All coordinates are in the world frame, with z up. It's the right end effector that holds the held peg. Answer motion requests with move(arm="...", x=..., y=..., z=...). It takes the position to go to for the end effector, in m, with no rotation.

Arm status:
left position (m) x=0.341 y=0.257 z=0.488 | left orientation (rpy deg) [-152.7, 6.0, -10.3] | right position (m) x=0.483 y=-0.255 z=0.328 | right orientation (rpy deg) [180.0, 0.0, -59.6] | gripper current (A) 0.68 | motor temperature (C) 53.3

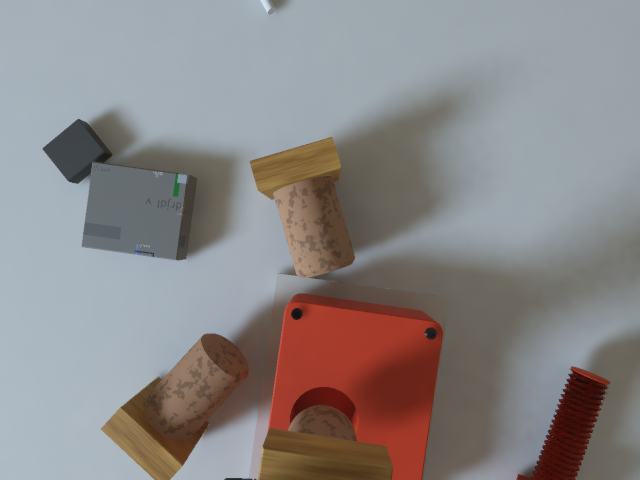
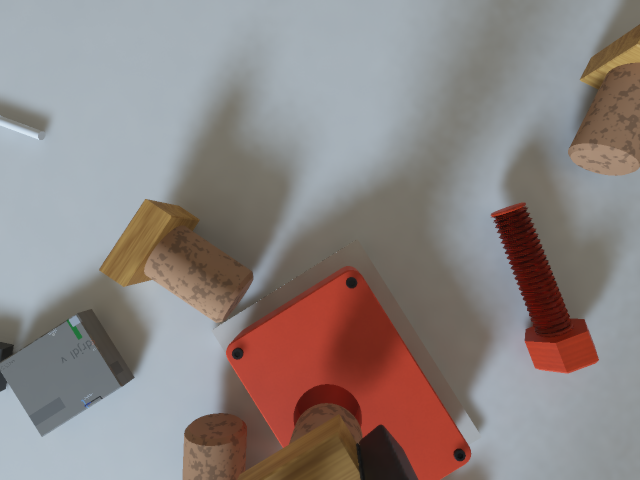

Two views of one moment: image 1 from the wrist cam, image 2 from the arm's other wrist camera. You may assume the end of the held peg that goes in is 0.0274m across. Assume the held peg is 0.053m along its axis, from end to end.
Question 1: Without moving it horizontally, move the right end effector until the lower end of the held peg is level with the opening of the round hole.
move(arm="right", x=0.483, y=-0.255, z=0.316)
